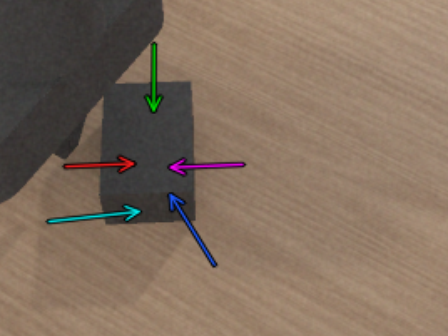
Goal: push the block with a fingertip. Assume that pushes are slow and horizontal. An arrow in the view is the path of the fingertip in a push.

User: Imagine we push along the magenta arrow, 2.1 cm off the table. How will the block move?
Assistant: It slides, and turns clockwise by about 20° (seen from above).
